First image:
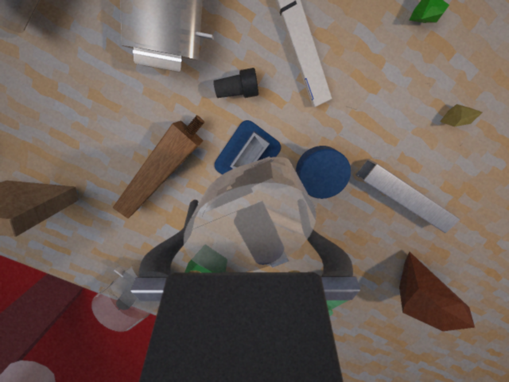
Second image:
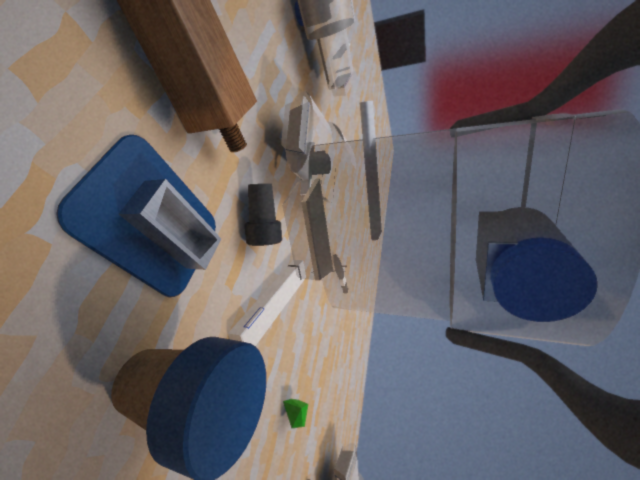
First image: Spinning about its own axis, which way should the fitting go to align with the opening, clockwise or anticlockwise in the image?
It should go anticlockwise.
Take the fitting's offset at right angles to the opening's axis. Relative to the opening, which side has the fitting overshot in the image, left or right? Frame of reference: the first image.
Right
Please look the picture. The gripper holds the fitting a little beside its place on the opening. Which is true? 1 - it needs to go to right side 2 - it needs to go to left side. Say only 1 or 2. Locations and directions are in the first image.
2
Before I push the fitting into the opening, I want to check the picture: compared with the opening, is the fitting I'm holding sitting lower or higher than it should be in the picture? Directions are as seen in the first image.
lower
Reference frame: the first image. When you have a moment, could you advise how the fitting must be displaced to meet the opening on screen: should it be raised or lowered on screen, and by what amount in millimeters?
Raised, 2 mm
